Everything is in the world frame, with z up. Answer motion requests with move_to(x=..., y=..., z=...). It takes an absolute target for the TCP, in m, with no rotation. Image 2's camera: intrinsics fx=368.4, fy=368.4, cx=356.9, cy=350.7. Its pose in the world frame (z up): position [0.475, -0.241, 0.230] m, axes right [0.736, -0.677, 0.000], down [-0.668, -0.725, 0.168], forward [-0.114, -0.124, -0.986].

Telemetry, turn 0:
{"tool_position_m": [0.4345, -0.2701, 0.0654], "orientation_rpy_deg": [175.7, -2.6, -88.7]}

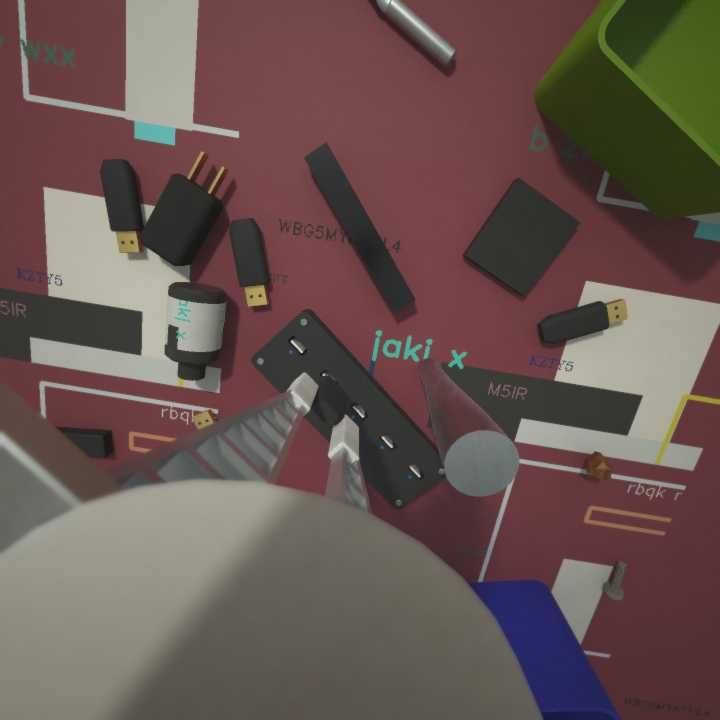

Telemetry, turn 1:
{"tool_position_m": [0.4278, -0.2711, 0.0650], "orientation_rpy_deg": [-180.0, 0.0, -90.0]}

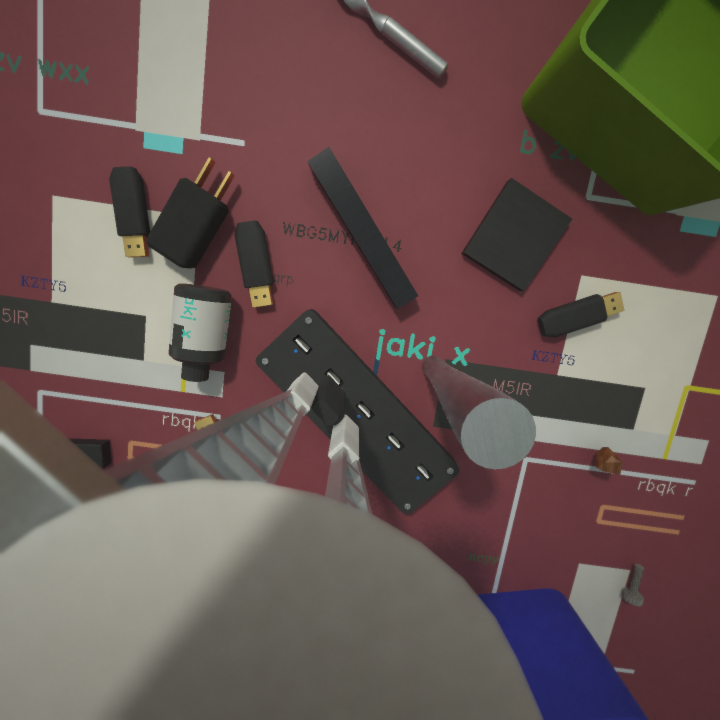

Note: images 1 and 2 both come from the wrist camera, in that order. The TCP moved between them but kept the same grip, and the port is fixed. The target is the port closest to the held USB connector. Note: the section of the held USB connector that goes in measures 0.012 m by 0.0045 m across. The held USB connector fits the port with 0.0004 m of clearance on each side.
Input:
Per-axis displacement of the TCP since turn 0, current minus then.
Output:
[-0.0067, -0.0010, -0.0004]
